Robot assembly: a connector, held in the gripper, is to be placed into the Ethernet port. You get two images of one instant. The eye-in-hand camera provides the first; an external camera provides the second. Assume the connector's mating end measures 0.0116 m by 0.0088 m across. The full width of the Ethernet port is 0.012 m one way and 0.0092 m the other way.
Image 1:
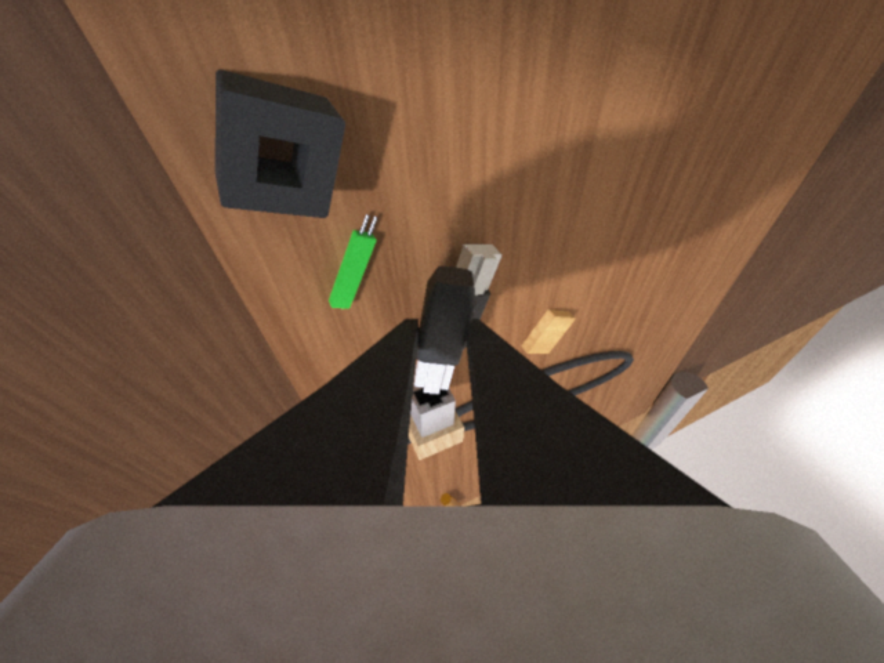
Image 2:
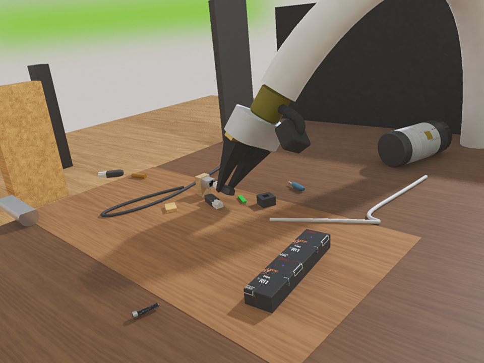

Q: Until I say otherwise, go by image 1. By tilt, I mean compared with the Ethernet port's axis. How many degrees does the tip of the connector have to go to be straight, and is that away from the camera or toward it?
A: 4°, away from the camera

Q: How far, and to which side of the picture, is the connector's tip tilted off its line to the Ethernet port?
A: 9° to the left

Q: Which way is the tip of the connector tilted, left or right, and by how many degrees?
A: Left, 9 degrees

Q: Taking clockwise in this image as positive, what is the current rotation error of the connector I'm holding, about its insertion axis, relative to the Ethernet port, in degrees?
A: +25°

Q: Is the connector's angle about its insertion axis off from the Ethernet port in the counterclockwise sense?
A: No.

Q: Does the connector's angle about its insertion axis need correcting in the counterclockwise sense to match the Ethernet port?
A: Yes.
